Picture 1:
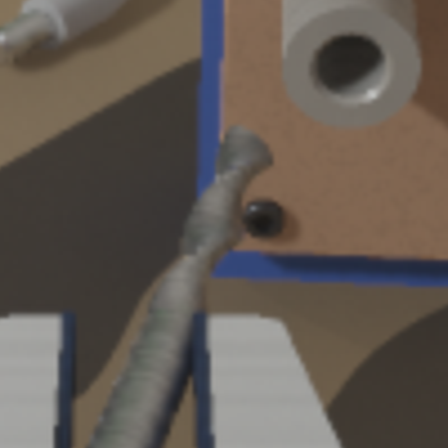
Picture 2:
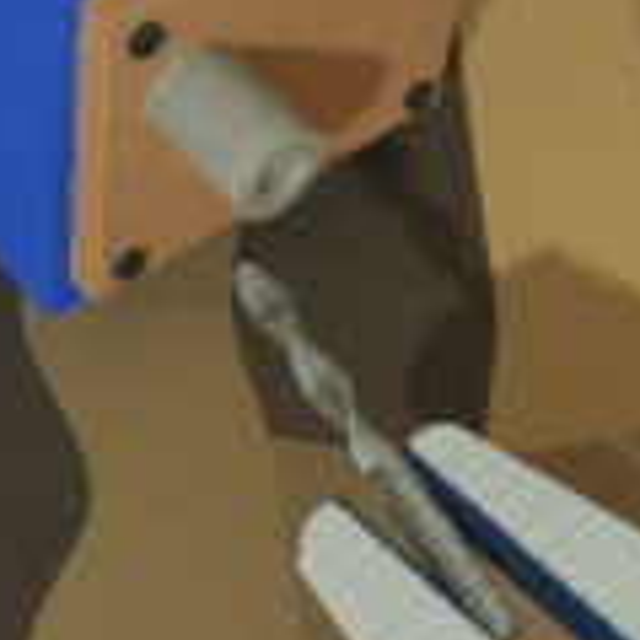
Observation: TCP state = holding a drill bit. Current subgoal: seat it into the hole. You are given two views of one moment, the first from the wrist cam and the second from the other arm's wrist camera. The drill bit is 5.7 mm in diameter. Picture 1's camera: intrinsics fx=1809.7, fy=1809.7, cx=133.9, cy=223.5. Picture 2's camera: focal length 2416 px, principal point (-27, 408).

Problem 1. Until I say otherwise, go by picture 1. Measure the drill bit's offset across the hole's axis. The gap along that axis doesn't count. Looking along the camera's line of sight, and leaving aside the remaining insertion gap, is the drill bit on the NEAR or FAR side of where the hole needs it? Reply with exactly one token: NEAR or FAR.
FAR

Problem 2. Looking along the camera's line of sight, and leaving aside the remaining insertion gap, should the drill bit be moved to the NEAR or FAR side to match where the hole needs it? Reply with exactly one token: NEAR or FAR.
NEAR

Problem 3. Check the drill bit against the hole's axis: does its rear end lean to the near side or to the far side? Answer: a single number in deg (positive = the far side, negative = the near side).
-1.4

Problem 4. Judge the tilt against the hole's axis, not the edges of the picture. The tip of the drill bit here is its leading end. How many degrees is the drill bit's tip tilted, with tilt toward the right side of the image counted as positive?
10.5°

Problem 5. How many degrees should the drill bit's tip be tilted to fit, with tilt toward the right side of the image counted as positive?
-10.5°
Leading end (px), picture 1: (250, 144)
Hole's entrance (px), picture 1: (351, 69)
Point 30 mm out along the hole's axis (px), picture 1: (359, 234)
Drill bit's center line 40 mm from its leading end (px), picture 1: (153, 381)
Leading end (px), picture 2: (247, 271)
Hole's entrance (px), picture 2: (282, 177)
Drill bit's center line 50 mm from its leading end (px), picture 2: (458, 575)
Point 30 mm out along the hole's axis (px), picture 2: (442, 330)
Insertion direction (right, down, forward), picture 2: [-0.58, -0.66, 0.47]
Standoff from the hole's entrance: 5.8 mm
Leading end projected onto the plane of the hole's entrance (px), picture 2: (218, 242)
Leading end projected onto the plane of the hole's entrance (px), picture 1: (252, 115)
